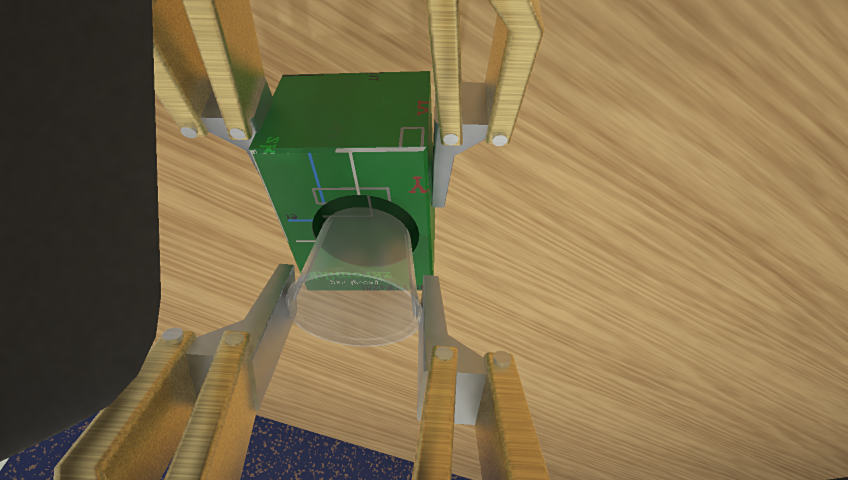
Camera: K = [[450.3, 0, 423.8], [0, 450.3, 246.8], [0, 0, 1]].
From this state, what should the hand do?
Move the held beaker 2.2 mm to the near side. Then slide it straight in.
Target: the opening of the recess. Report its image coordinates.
[366, 234]
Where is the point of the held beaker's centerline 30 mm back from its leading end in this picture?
[355, 308]
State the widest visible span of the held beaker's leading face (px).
90 px
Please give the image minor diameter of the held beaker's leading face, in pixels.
57 px
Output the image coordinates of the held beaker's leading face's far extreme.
[362, 265]
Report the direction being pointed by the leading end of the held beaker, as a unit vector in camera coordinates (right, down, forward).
[0.03, -0.76, 0.64]
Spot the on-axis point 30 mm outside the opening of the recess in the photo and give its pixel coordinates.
[355, 303]
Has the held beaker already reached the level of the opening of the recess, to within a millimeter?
yes
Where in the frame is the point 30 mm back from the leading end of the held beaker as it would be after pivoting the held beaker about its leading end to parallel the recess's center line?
[355, 308]
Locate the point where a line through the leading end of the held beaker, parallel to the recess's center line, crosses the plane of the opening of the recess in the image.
[366, 238]
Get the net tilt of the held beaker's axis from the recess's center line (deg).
0°
